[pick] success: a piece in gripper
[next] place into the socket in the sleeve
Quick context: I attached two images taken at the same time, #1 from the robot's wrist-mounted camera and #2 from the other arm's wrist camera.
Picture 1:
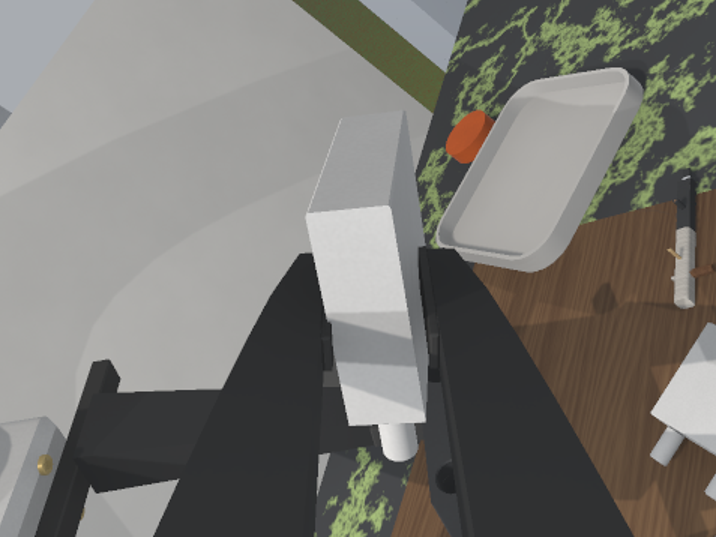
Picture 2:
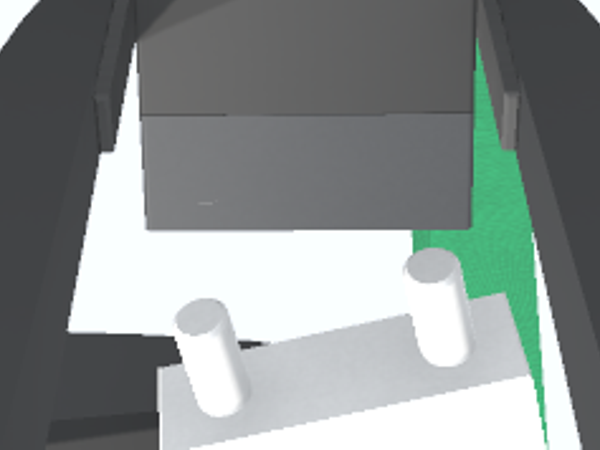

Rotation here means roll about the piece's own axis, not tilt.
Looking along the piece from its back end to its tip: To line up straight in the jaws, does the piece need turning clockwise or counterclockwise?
counterclockwise
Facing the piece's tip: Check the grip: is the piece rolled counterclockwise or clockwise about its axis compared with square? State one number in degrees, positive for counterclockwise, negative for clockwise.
6
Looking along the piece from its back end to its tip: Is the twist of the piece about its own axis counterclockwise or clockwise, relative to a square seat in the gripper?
clockwise
